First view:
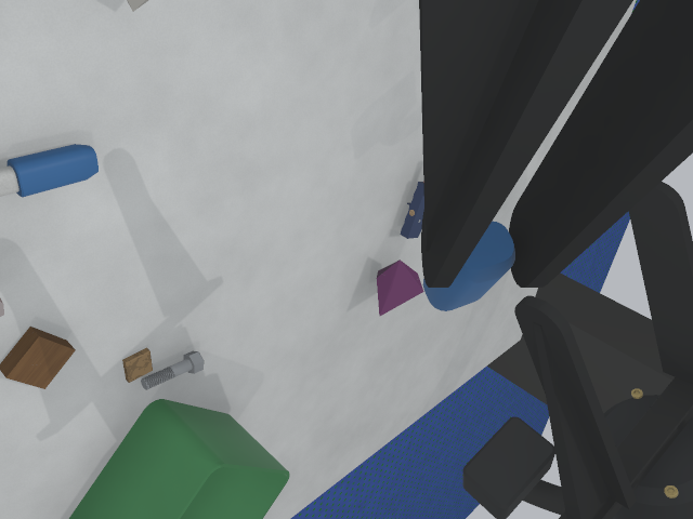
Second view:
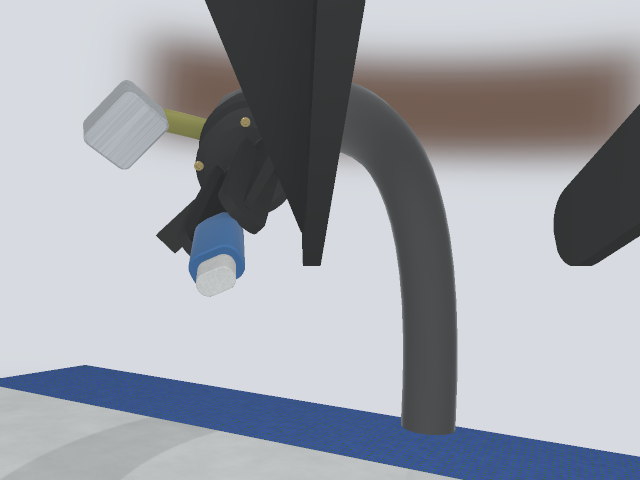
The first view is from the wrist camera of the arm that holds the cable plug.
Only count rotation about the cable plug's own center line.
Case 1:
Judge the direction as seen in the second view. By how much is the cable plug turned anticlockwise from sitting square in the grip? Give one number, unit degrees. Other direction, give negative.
-19.7
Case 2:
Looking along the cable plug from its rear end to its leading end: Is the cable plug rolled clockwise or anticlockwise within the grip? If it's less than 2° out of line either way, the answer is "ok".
anticlockwise
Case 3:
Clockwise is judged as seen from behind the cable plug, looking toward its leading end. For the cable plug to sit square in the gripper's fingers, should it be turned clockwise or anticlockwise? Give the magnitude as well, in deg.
clockwise, 19.7°
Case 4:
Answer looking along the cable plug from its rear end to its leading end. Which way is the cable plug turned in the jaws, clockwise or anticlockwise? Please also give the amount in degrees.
anticlockwise, 19.7°
